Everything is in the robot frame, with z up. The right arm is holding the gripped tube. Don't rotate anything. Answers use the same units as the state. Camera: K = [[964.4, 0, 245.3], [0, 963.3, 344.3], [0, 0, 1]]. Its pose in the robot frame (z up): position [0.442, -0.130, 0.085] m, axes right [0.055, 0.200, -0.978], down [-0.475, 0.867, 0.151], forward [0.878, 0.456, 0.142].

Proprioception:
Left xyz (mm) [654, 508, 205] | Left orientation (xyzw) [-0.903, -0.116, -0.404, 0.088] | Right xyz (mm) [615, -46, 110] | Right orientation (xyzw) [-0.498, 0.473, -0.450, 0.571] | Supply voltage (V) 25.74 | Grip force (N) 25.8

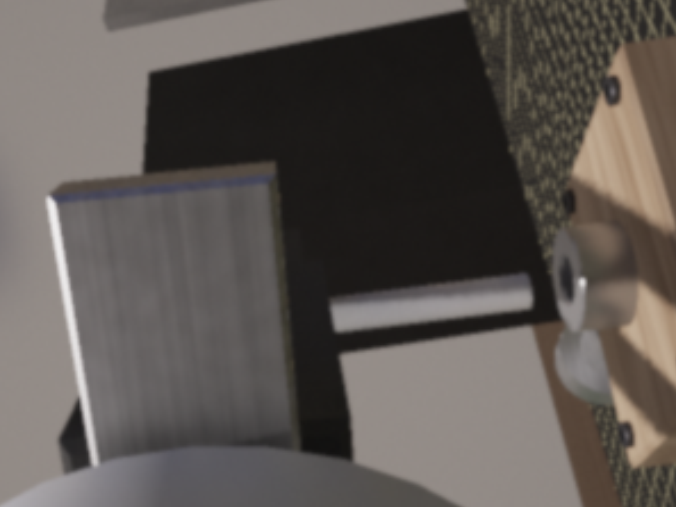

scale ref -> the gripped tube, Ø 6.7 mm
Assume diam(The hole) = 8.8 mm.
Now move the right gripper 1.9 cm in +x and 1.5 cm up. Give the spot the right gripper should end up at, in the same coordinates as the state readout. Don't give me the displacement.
[634, -46, 125]
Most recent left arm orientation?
[-0.903, -0.116, -0.404, 0.088]
